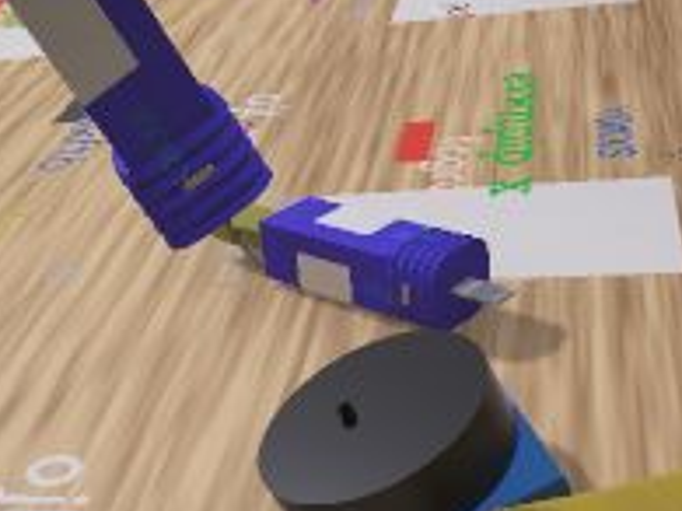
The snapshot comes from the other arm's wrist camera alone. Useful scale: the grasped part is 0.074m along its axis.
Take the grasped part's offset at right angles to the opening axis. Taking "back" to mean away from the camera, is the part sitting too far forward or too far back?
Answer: too far forward
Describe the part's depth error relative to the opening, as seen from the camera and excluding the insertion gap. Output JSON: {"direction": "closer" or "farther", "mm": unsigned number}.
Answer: {"direction": "closer", "mm": 3.6}
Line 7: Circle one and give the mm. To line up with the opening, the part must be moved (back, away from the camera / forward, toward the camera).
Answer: Back, away from the camera, 3.6 mm
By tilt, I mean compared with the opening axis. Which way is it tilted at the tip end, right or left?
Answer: right
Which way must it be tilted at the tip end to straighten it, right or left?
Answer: left
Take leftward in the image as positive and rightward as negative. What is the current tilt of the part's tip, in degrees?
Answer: -3°
